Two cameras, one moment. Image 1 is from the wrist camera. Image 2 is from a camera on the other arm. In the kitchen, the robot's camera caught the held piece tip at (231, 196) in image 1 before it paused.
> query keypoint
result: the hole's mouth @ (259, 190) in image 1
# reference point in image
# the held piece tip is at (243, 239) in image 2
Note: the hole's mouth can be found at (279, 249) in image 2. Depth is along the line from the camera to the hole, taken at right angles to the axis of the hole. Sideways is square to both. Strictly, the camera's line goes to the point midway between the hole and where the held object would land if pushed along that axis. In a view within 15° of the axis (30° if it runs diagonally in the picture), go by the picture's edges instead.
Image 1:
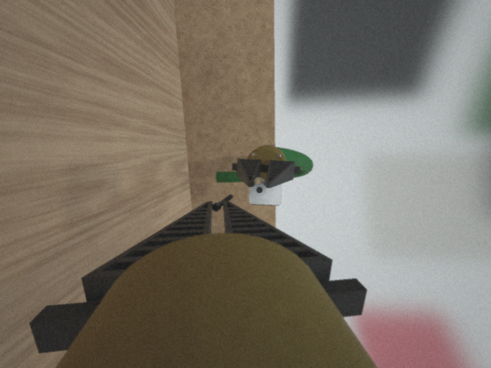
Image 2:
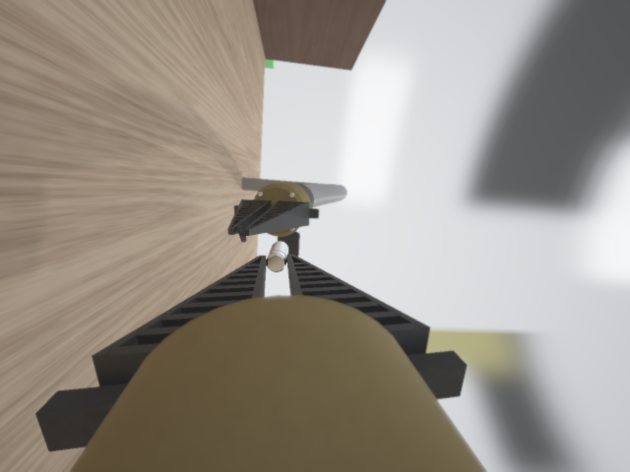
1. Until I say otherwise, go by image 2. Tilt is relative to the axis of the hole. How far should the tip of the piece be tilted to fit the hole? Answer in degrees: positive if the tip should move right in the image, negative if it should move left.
-15°
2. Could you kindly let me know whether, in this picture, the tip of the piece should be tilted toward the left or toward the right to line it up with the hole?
The tip should be tilted toward the left.
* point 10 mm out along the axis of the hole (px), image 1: (259, 193)
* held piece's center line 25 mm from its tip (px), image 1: (216, 206)
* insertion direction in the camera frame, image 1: [0.06, -0.25, 0.97]
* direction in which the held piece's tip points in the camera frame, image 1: [0.35, -0.23, 0.91]
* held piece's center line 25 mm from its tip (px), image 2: (240, 230)
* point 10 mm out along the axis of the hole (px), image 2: (280, 245)
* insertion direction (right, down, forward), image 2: [0.05, 0.27, -0.96]
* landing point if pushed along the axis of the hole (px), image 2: (242, 240)
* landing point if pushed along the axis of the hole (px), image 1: (231, 195)
